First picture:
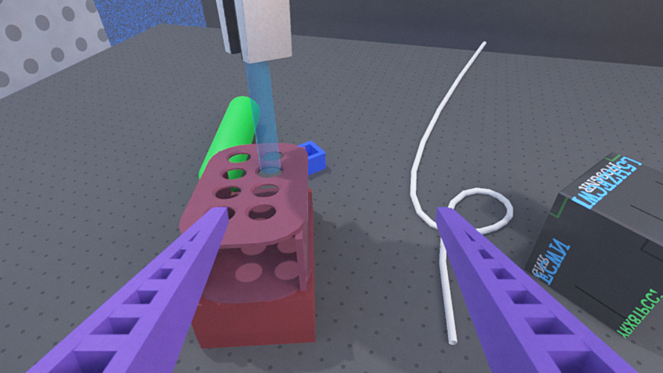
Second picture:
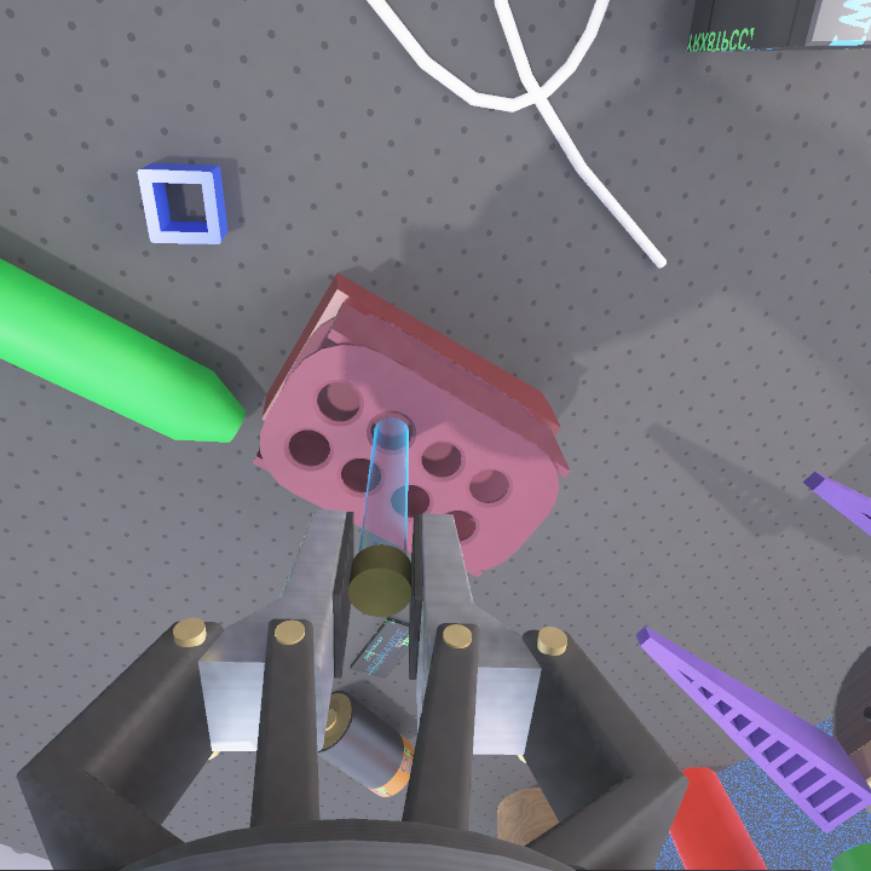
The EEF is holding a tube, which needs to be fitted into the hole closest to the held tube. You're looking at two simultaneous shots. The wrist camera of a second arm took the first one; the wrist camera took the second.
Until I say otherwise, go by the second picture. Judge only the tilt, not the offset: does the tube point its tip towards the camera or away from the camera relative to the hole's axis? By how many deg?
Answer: 0°

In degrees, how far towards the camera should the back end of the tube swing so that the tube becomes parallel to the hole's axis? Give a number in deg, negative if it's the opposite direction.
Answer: 0

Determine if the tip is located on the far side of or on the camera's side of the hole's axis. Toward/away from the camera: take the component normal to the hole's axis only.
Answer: camera's side

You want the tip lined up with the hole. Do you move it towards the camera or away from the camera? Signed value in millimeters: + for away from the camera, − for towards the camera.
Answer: 1
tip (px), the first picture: [270, 169]
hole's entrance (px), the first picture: [269, 170]
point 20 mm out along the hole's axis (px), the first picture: [264, 136]
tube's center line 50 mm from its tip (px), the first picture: [258, 77]
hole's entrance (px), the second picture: [391, 433]
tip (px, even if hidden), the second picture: [391, 431]
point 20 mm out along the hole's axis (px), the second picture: [389, 465]
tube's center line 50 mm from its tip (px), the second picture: [384, 526]
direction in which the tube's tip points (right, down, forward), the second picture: [-0.03, -0.46, 0.89]
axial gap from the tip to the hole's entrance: 0 mm
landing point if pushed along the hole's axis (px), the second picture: [391, 431]
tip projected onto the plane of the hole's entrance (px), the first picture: [270, 170]
